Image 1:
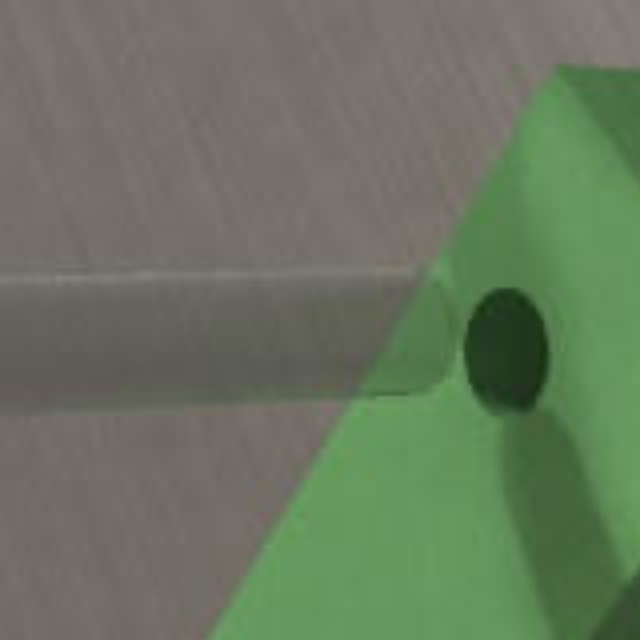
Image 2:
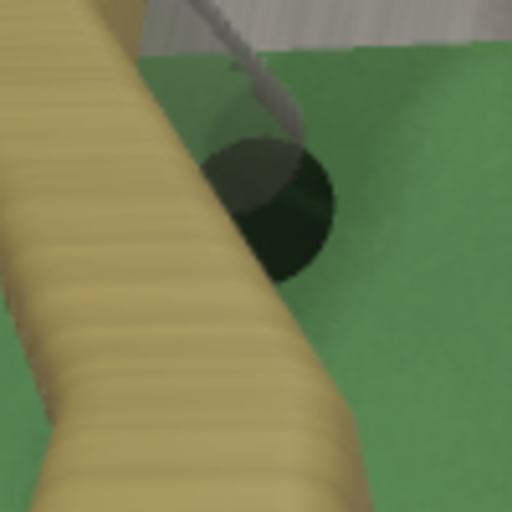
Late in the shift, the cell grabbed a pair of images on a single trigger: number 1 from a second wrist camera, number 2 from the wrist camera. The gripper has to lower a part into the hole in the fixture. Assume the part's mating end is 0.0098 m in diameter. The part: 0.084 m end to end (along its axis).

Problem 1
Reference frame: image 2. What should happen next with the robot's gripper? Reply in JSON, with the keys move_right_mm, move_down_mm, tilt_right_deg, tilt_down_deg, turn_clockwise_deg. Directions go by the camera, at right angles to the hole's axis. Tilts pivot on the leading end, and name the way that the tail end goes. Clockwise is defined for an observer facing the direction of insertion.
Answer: {"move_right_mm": 0.4, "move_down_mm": 3.0, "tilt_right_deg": 1, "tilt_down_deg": 0, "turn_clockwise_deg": 0}
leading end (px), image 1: (422, 330)
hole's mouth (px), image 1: (505, 353)
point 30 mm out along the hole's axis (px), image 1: (184, 364)
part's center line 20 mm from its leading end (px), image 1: (206, 339)
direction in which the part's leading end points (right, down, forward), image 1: [0.79, -0.01, 0.61]
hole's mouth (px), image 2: (257, 211)
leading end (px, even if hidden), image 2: (235, 145)
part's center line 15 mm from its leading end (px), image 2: (179, 85)
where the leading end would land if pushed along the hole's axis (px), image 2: (255, 169)
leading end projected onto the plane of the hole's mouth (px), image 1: (487, 329)
